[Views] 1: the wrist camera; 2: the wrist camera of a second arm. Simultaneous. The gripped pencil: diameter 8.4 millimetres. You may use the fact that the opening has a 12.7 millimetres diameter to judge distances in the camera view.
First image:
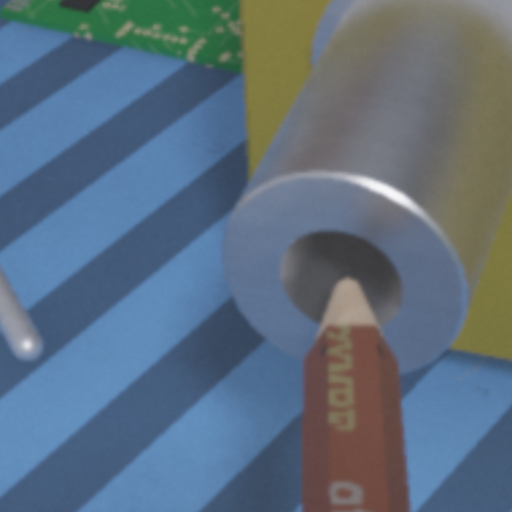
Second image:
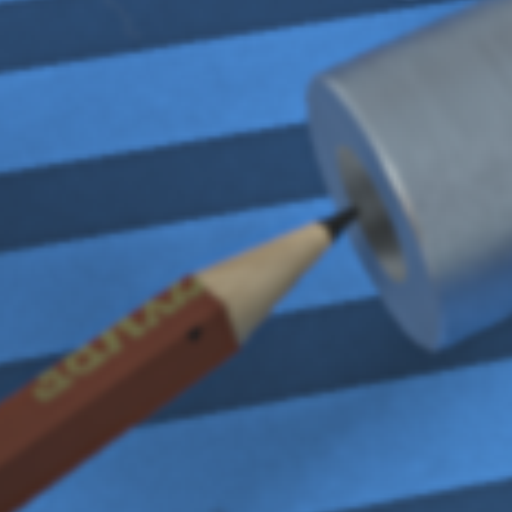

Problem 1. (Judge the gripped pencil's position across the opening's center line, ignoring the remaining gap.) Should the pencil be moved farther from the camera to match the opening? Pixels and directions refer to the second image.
Yes
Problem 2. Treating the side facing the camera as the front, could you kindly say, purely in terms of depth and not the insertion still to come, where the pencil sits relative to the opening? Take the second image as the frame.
In front of it
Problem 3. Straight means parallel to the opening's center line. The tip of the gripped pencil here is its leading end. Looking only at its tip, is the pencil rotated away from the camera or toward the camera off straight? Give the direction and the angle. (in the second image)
Away from the camera, 18°
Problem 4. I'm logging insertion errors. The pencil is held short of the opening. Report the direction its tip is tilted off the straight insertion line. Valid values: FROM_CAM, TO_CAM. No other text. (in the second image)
FROM_CAM
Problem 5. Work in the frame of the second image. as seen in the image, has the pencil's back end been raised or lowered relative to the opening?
it's been lowered.
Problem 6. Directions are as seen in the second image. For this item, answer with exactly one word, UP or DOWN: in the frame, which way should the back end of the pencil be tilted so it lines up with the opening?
UP
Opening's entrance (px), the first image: [340, 283]
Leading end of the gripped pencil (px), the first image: [346, 269]
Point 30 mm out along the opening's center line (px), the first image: [244, 495]
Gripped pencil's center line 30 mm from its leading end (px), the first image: [354, 448]
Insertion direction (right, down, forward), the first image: [0.30, -0.70, 0.65]
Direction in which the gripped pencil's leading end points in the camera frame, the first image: [0.00, -0.60, 0.80]
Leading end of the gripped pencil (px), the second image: [356, 210]
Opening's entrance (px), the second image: [370, 213]
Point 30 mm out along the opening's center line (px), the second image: [35, 372]
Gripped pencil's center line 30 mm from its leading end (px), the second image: [70, 412]
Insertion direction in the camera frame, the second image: [0.85, -0.36, 0.39]
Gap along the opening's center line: 1.7 mm
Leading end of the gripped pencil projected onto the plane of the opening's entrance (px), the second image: [374, 201]
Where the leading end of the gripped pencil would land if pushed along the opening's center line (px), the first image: [351, 259]
